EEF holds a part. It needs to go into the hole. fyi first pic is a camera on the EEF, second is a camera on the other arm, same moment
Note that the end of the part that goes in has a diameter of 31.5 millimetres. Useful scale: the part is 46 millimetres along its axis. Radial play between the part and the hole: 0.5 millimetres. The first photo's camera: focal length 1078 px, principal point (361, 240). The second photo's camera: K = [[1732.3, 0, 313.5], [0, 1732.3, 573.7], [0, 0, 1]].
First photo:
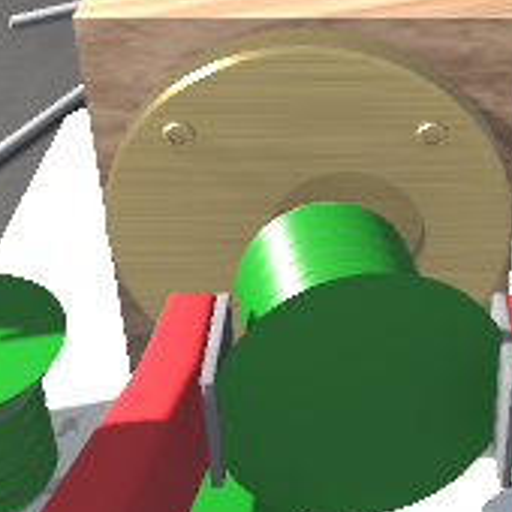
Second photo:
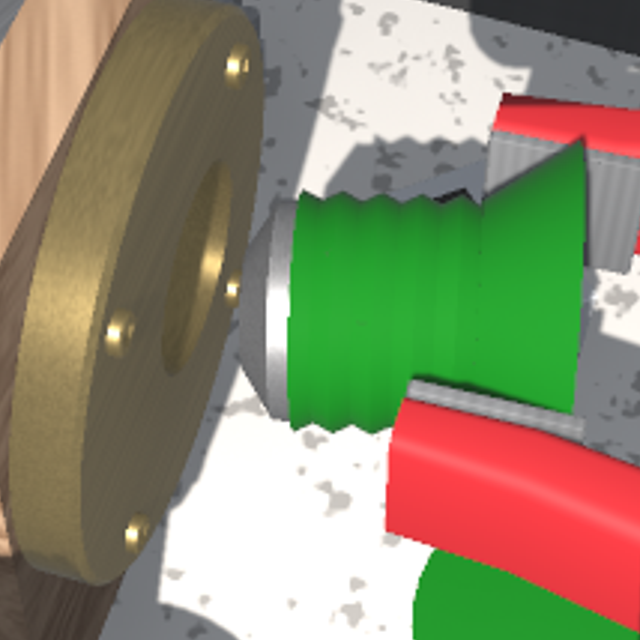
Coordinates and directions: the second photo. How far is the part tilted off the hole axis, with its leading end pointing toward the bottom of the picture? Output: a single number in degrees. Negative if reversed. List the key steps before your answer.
Leading end at (246, 309)
30 mm back along its center line: (455, 318)
If it were straight, that would be at (448, 361)
The difference has a component of 44.1 px toward the top of the picture
At about 7.12 px/mm, that's 44.1 / 7.12 = 6.2 mm
Its rear end leans asin(6.2 / 30) = 12° that way, so its leading end points toward the bottom of the picture
Answer: +12
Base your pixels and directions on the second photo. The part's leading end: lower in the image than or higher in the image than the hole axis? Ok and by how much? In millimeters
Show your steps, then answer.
Leading end at (246, 309), hole at (197, 268)
Gap along the axis ≈ 9.2 mm
Pushed straight in, it lands at (185, 293)
Its miss has a component of 27.2 px toward the bottom of the picture
Scale that way ≈ 6.96 px/mm
Offset = 27.2 / 6.96 = 3.9 mm
Answer: lower, 3.9 mm
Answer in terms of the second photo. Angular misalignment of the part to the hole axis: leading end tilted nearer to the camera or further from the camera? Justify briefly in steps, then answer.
If it were straight, the part would be seen about 80° from end-on
It's seen about 83° from end-on
Its rear end leans 83 - 80 = 3° further from the camera, so its leading end points nearer to the camera
Answer: nearer
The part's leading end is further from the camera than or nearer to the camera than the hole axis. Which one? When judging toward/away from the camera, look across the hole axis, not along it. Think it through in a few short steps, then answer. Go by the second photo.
The second photo: leading end at (246, 309), hole at (197, 268)
The first photo: leading end at (318, 261), hole at (347, 239)
Let g be the gap along the axis, d the offset away from the second photo's camera, and s the offset downward in the second photo
s ≈ 3.9 mm
In the second photo it looks 8.1 mm out along the axis: 0.98 g + 0.21 d = 8.1
In the first photo it looks -5.7 mm across the axis (right is positive): 0.63 d - 0.77 s = -5.7
Solving: g = 9.2 mm, d = -4.3 mm
Answer: nearer
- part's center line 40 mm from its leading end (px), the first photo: (358, 383)
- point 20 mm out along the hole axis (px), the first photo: (346, 298)
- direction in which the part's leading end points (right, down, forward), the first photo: [-0.20, -0.49, 0.85]
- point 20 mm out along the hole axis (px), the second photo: (329, 302)
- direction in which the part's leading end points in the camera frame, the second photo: [-1.00, -0.05, 0.07]
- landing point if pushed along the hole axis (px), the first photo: (319, 235)
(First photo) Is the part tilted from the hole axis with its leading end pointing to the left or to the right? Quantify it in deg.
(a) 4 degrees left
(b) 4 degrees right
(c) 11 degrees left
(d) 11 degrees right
c
